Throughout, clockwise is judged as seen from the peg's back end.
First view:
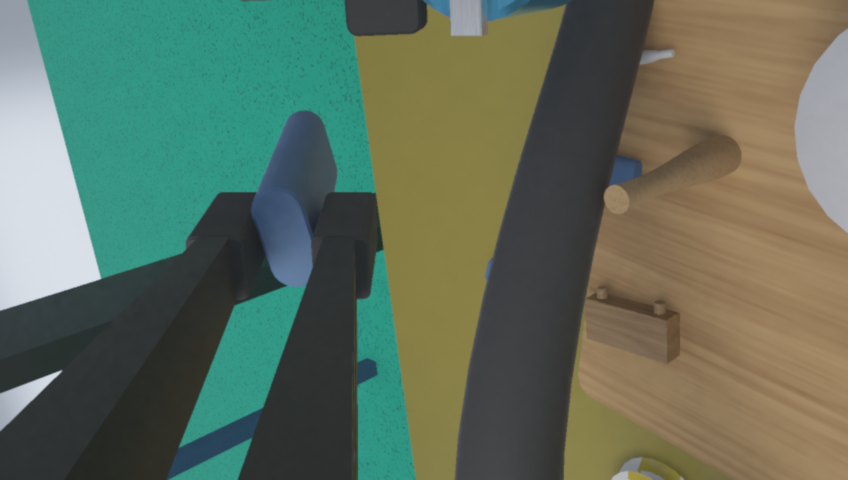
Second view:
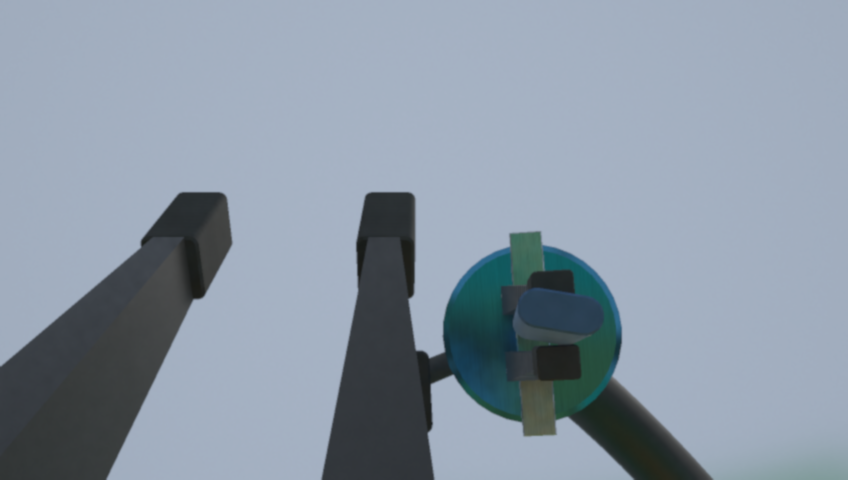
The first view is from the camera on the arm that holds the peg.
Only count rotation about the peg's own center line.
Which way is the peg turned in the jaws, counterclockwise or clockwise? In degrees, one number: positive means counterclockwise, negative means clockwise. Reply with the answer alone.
13
